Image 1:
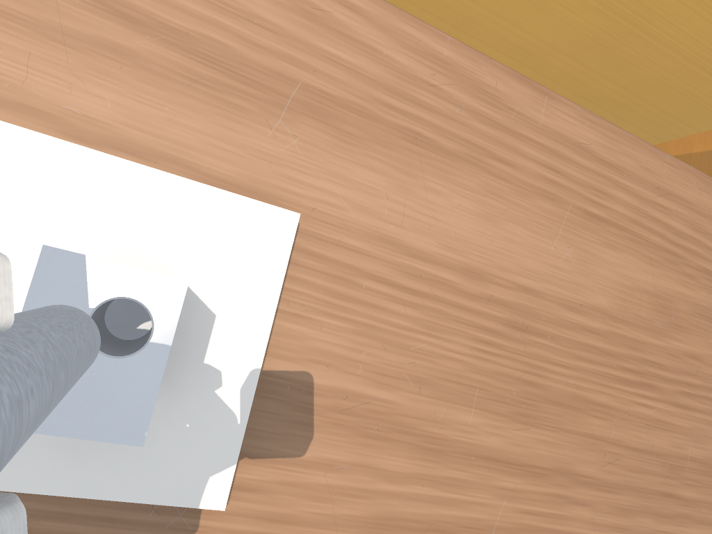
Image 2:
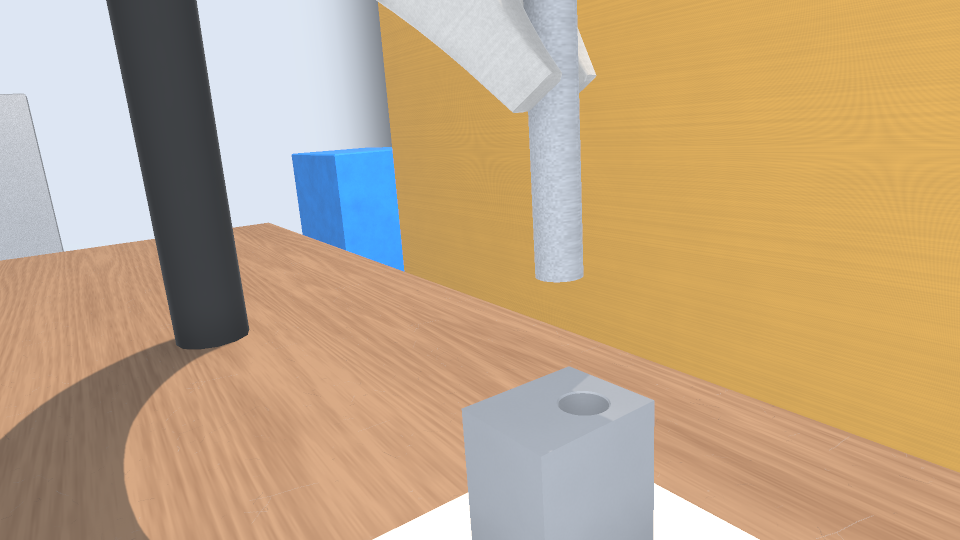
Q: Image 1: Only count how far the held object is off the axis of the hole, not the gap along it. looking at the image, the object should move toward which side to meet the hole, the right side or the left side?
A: the right side
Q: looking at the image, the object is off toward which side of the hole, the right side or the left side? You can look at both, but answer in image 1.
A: the left side
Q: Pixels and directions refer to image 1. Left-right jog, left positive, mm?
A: -9 mm
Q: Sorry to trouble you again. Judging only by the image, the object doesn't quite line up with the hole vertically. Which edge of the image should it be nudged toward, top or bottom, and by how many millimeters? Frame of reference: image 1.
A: Bottom, 1 mm
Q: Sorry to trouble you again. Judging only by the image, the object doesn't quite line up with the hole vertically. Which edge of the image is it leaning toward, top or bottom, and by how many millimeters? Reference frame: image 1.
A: Top, 1 mm
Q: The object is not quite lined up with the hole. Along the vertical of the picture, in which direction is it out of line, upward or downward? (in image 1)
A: Upward
